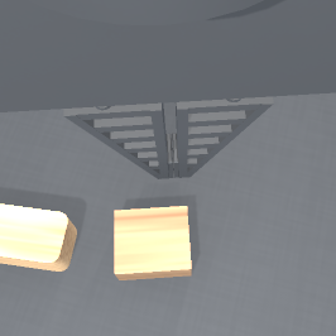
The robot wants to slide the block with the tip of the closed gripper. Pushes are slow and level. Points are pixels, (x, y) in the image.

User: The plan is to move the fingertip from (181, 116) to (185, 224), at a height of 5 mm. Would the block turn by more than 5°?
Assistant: Yes
